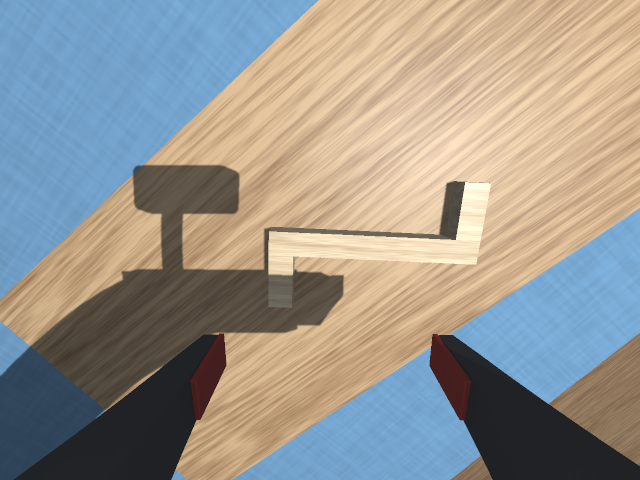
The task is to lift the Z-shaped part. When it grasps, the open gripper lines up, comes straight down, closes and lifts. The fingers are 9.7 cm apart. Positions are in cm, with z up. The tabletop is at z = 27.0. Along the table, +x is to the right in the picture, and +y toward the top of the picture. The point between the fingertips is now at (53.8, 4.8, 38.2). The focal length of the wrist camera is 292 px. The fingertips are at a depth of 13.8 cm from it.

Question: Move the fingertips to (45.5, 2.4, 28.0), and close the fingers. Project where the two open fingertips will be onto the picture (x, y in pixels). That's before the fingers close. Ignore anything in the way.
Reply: (166, 301) and (283, 301)

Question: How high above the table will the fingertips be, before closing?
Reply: 1.0 cm

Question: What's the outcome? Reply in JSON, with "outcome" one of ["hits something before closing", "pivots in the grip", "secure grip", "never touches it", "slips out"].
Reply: {"outcome": "hits something before closing"}

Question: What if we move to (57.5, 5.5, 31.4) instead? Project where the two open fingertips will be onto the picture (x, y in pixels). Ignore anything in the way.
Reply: (309, 280) and (449, 281)

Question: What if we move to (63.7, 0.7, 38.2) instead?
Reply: (428, 419) and (619, 419)
